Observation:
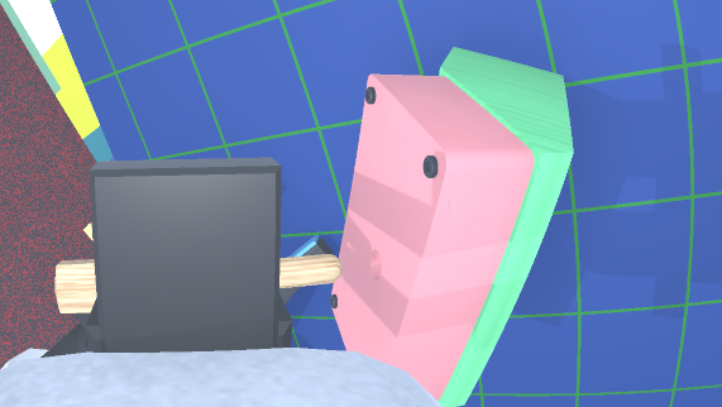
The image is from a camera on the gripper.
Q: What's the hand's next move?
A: It's lined up and straight, so push it straight in.
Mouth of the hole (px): (375, 265)
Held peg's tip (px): (341, 267)
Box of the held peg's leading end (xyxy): [339, 260, 343, 274]
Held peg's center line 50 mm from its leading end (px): (159, 281)

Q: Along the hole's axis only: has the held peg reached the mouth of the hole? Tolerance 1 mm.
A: No
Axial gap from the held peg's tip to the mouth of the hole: 10.3 mm
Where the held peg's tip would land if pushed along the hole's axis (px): (375, 265)
